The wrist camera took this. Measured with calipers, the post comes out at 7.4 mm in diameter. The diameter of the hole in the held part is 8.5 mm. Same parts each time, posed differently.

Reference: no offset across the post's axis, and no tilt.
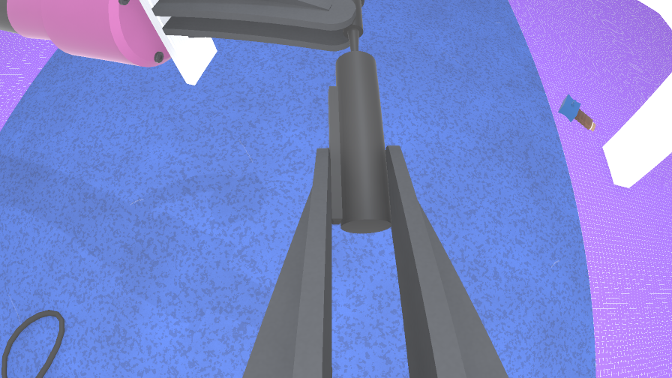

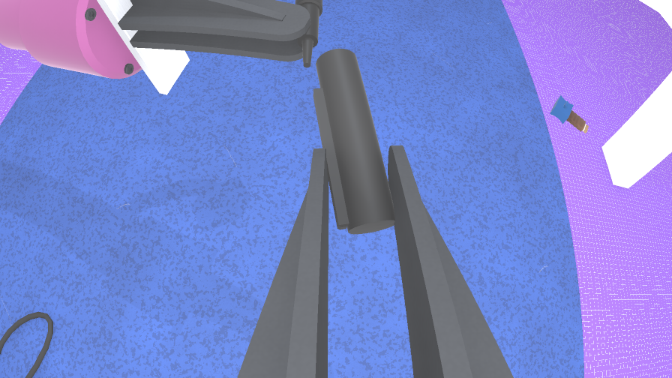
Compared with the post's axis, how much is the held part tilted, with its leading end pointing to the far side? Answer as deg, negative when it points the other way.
-3
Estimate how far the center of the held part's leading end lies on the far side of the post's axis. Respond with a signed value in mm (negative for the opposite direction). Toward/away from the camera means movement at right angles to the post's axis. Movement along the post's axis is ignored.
-3.0
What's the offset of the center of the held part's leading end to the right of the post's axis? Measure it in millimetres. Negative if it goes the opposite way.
8.8
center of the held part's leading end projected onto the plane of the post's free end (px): [335, 58]

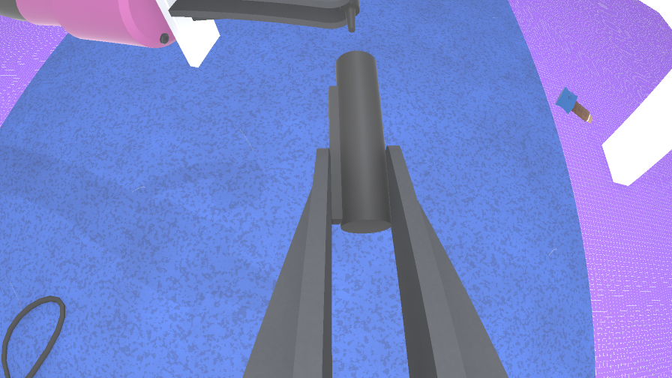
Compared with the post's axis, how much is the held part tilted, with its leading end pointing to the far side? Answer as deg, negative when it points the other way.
0
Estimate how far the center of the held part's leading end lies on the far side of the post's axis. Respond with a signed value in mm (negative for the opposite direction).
-0.2
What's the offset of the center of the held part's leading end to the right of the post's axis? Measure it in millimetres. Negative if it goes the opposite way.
0.5
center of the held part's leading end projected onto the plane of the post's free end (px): [353, 29]

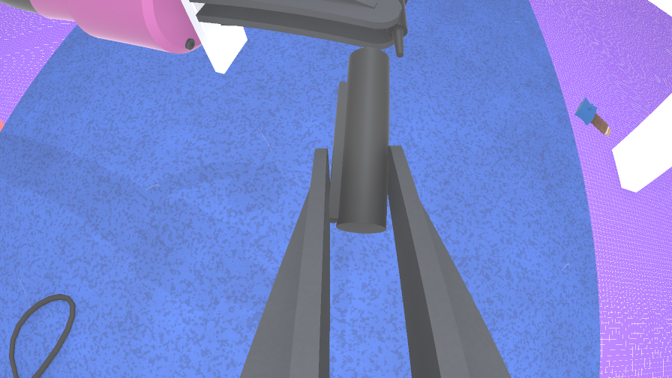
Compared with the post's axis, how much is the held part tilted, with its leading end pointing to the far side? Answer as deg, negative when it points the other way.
-2
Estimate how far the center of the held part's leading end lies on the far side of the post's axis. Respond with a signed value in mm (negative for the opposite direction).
-2.1
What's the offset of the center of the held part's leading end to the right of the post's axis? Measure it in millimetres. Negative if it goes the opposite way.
-9.4
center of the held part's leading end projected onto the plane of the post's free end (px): [369, 52]

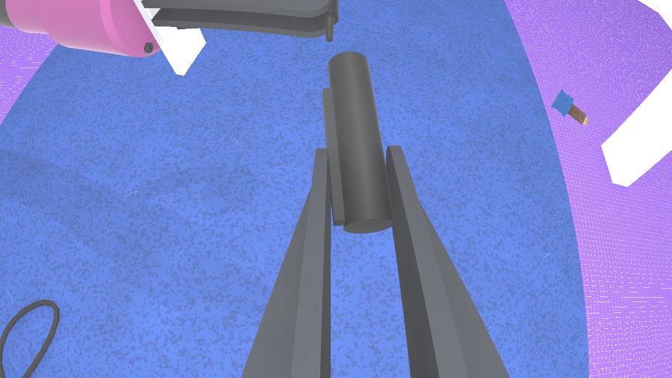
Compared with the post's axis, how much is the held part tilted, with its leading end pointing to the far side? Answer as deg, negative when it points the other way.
0
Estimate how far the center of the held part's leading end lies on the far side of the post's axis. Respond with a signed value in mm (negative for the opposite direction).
-0.5
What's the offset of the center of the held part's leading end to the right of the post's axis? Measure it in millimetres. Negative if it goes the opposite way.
5.4
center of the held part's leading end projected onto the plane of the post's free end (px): [346, 38]
